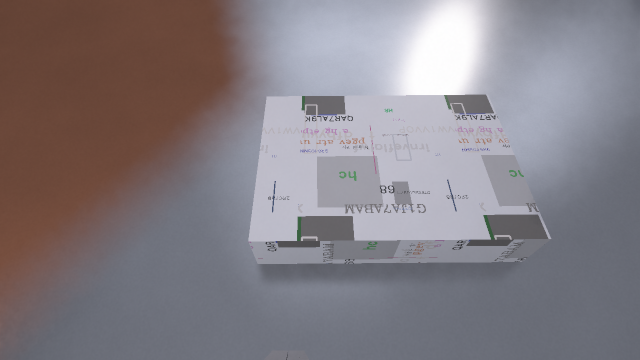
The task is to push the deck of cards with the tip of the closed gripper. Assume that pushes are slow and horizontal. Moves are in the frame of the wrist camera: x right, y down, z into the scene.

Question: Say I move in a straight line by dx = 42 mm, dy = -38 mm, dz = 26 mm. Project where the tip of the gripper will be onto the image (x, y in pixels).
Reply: [407, 218]

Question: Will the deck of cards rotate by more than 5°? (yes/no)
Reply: yes
